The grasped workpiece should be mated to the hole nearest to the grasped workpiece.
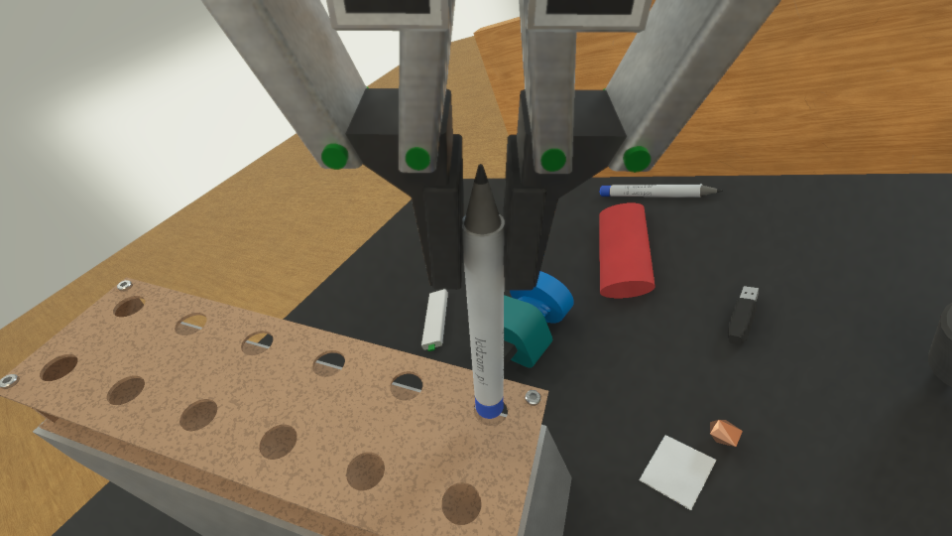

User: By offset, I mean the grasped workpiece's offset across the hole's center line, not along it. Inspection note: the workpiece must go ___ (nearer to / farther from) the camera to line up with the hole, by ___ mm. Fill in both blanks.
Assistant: Farther from, 5 mm

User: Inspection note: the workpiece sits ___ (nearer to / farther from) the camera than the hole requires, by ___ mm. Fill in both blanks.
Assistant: Nearer to, 5 mm

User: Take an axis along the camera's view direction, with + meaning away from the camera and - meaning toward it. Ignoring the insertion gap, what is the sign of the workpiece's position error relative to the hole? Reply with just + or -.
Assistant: -

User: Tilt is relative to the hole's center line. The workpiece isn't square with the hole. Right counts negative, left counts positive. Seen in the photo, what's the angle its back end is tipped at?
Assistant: 2°
